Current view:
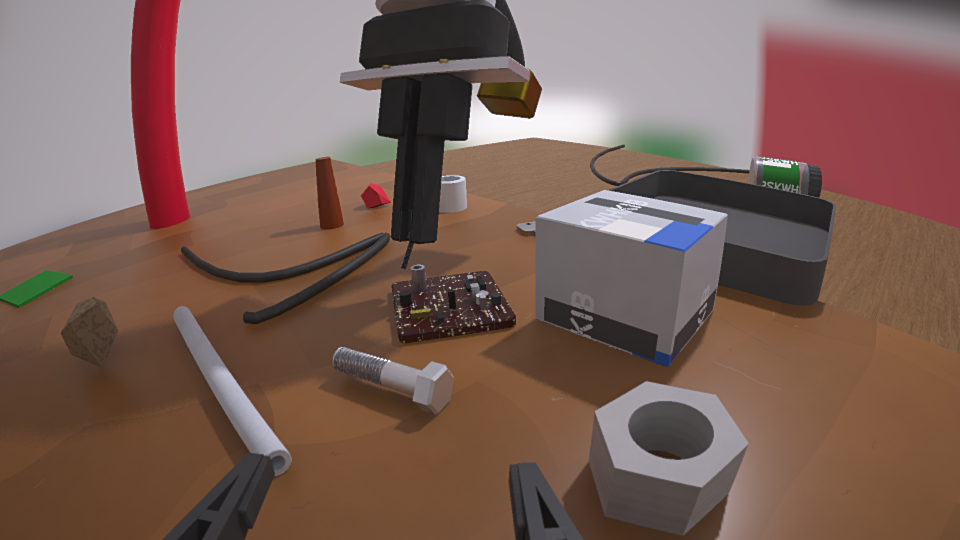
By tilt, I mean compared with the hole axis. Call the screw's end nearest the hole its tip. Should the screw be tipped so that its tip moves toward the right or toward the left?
Its tip should move toward the right.

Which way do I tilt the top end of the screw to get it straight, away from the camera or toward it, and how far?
Toward the camera, 26.2 degrees

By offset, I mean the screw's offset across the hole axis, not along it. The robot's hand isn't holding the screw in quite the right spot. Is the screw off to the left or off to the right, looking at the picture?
It's off to the left.

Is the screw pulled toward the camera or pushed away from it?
pulled

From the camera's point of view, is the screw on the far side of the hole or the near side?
The near side
